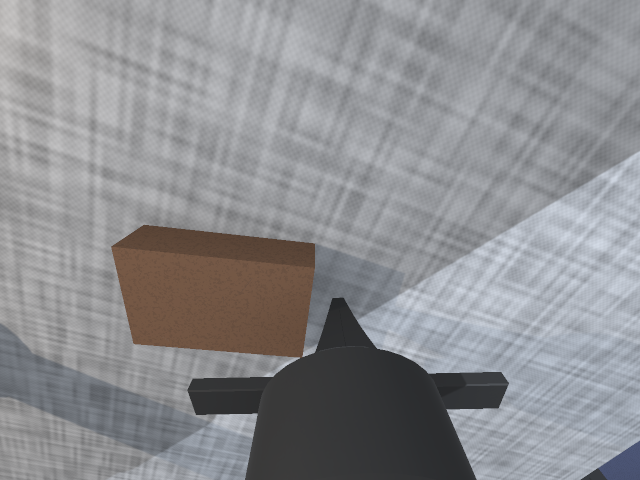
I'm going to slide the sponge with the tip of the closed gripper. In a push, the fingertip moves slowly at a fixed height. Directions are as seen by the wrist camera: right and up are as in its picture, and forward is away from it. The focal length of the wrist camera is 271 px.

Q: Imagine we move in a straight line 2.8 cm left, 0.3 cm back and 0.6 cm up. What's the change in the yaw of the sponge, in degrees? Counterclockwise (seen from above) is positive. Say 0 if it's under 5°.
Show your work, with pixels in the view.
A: The push goes from [337, 305] to [290, 297].
In the view, it goes mostly left.
The center of mass is at [225, 293]. Projected to the push's height, it's at [228, 286].
The push's line passes through the center of mass.
Pushing left, through the center of mass, slides it with almost no turn.
Answer: 0

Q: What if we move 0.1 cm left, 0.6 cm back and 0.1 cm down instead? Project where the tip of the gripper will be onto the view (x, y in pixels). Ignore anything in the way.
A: [336, 310]

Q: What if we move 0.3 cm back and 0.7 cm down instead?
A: [338, 317]

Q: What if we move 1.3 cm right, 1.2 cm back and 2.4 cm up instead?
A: [362, 268]
